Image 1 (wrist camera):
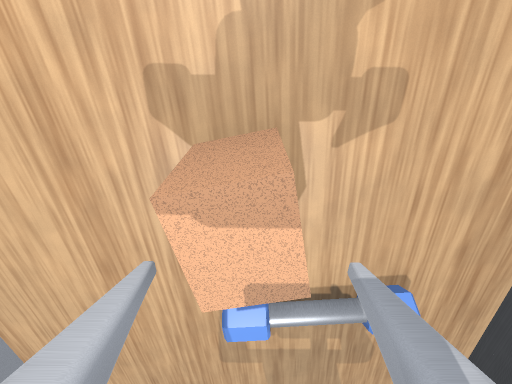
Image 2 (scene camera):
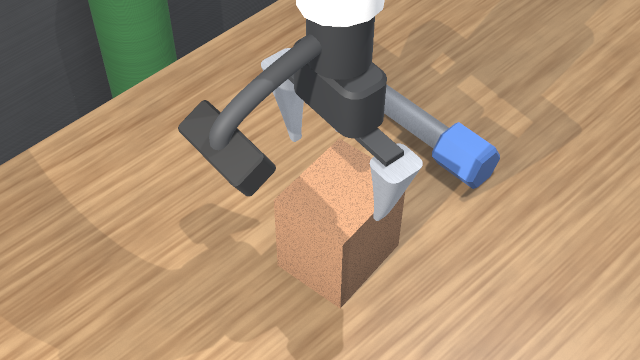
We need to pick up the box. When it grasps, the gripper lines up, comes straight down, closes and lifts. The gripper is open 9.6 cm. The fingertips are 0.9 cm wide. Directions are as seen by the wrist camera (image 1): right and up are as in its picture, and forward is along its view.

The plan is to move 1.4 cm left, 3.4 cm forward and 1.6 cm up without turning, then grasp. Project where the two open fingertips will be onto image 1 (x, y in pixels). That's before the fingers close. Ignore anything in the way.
(156, 224) and (305, 225)

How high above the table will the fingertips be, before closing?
6.2 cm

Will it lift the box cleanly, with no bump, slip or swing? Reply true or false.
true

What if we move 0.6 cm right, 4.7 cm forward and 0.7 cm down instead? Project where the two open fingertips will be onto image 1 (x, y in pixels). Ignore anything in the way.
(193, 255) and (331, 256)

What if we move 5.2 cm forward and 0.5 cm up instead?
(186, 237) and (320, 238)

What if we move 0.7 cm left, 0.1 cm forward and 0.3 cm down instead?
(141, 271) and (333, 272)

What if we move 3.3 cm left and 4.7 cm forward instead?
(136, 245) and (274, 246)

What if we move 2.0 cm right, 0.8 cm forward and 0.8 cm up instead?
(200, 247) and (380, 248)

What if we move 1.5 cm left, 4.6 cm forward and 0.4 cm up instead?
(161, 240) and (301, 241)

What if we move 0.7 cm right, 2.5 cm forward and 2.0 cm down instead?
(184, 287) and (343, 288)
